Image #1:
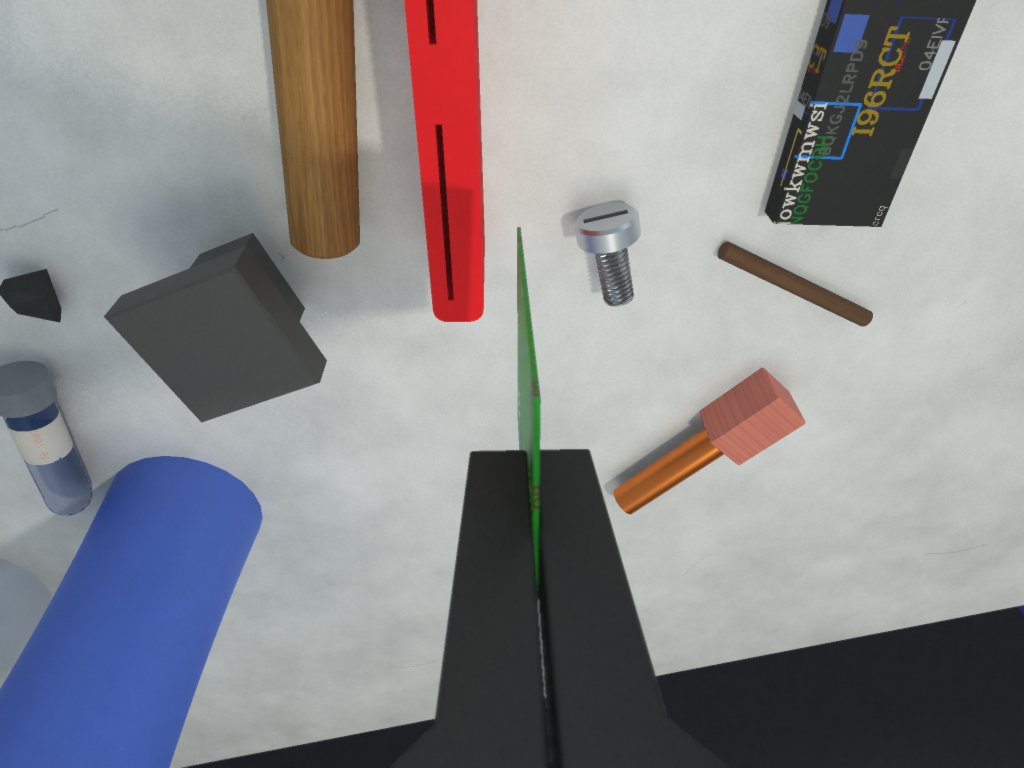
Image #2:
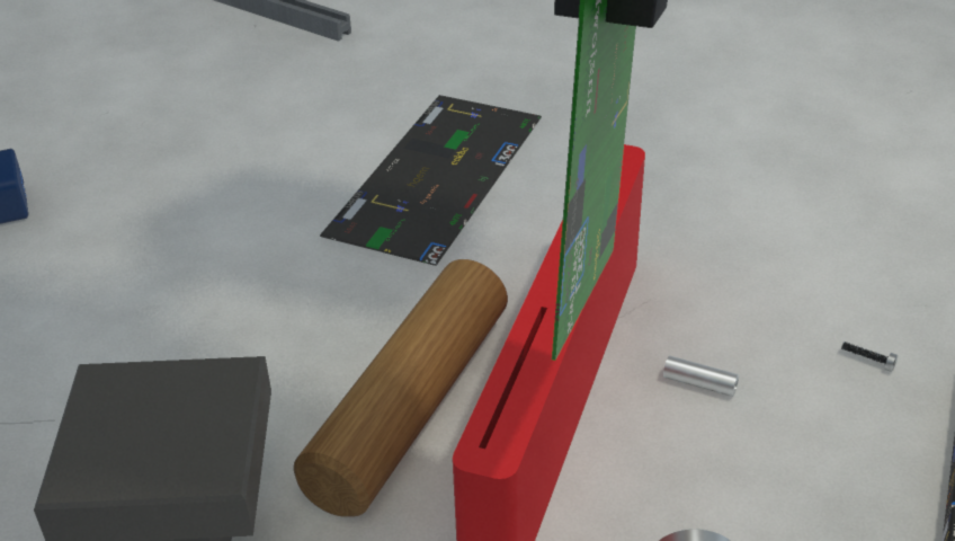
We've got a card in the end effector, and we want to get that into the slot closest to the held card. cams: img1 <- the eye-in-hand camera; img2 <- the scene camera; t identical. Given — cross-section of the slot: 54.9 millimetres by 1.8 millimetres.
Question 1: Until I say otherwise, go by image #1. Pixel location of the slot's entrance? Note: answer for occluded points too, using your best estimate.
(445, 220)

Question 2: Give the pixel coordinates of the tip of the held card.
(519, 330)

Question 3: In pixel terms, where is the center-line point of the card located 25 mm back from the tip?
(522, 373)

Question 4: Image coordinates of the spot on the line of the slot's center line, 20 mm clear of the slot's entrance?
(441, 252)

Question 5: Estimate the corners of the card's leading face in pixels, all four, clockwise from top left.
(516, 232), (520, 232), (520, 416), (517, 416)

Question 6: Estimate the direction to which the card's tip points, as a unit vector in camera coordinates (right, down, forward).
[-0.02, -0.46, 0.89]

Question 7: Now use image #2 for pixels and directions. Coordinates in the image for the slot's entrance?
(515, 373)

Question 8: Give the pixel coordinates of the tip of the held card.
(584, 301)

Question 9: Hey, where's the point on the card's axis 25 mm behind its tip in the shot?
(594, 201)

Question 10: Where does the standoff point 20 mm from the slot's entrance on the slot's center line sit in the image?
(515, 315)

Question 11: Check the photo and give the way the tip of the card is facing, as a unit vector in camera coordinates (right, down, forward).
[-0.04, 0.88, 0.47]

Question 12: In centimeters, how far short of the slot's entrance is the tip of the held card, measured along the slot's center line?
4.0 cm

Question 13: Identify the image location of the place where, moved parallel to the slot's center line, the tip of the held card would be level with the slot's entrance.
(579, 423)

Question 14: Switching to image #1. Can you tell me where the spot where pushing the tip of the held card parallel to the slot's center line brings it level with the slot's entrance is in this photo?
(515, 256)

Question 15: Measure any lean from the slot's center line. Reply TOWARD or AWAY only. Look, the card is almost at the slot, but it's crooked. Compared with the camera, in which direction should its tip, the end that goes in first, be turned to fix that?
TOWARD

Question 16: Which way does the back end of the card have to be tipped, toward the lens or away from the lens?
Away from the lens

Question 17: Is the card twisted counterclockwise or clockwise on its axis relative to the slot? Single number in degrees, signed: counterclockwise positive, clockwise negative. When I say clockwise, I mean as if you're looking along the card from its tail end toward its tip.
0

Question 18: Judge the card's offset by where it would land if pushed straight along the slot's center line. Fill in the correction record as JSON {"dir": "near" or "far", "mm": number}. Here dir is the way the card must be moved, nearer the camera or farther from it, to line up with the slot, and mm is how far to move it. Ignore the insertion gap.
{"dir": "near", "mm": 11}

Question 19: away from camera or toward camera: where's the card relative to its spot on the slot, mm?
away from camera, 11 mm

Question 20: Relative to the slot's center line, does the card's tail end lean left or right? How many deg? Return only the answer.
1 deg left
